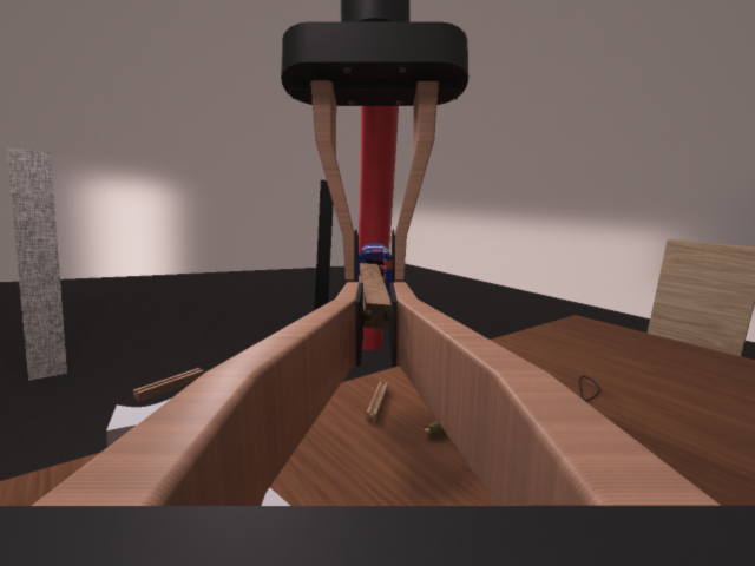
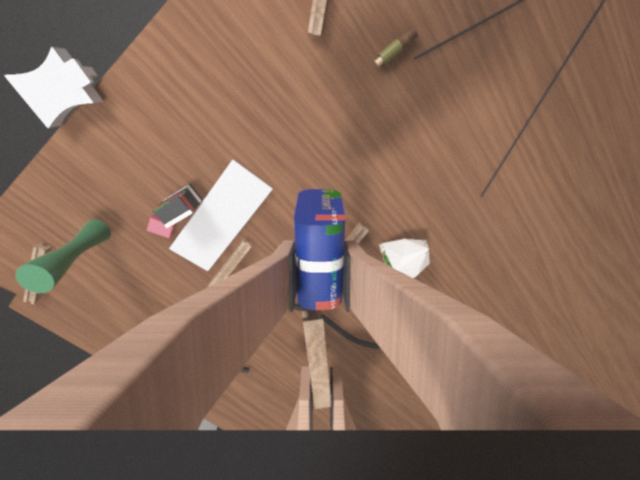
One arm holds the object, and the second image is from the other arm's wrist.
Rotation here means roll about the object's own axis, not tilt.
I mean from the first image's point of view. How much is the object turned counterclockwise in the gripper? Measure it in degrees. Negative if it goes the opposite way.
-6
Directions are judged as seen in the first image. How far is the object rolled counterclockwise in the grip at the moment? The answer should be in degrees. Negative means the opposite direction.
-6
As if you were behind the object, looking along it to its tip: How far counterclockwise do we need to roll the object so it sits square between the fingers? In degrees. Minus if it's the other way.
6
